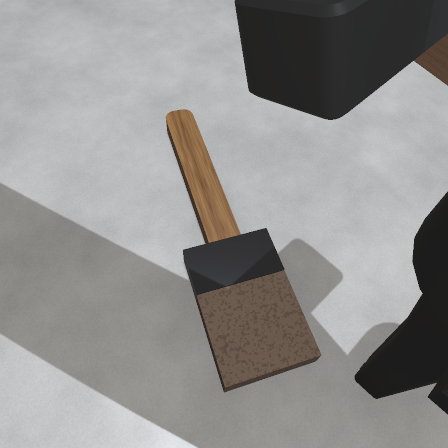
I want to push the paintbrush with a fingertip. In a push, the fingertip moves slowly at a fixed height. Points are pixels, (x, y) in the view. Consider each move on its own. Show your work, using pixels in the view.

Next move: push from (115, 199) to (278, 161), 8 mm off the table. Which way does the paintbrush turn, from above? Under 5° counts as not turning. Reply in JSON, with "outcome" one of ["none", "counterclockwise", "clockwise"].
Center of mass: (225, 247)
Looking along the push, its line passes 47 mm left of the center of mass.
Pushing on the left turns it clockwise.
Answer: {"outcome": "clockwise"}

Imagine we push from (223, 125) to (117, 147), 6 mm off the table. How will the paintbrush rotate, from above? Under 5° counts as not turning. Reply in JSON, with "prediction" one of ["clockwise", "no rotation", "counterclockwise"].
Center of mass: (225, 247)
Looking along the push, its line passes 88 mm right of the center of mass.
Pushing on the right turns it counterclockwise.
Answer: {"prediction": "counterclockwise"}

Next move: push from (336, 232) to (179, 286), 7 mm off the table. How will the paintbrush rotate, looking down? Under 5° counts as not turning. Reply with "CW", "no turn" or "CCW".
Center of mass: (225, 247)
Looking along the push, its line passes 13 mm left of the center of mass.
Pushing on the left turns it clockwise.
Answer: CW

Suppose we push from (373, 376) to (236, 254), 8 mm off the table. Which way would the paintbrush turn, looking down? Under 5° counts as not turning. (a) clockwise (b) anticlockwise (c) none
Center of mass: (225, 247)
The line of the push goes through the center of mass.
The fingertip meets that side 63° from head-on, so it slides along it, and the force ends up left of the center of mass.
That turns it clockwise.
Answer: a

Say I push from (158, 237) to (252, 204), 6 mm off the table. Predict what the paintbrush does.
Center of mass: (225, 247)
Looking along the push, its line passes 20 mm left of the center of mass.
Pushing on the left turns it clockwise.
Answer: It slides, and turns clockwise by about 30° (seen from above).

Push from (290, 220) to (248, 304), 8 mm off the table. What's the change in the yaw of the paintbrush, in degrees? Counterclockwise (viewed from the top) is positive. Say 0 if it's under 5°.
Center of mass: (225, 247)
Looking along the push, its line passes 25 mm left of the center of mass.
Pushing on the left turns it clockwise.
Answer: -18
